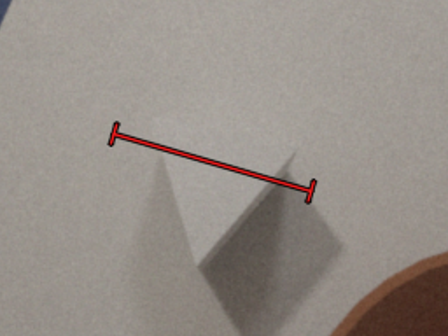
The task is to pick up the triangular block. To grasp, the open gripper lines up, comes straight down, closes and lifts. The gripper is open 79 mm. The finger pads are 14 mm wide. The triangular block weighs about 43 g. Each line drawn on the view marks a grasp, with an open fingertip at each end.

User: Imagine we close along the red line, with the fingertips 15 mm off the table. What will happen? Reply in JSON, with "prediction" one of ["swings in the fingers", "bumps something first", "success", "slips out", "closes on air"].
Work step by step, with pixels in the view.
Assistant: Open fingertips: [113, 134] and [310, 191]
Way in: clear.
The fingers overlap it by 23 mm from their tips.
Width at the pads: 49 mm
Once gripped, the pads press on it about 10° from head-on.
Weight: about 43 g
Center of mass: [216, 185], 12 mm horizontally from the middle of where it's gripped
The pads can hold that.
Answer: {"prediction": "success"}
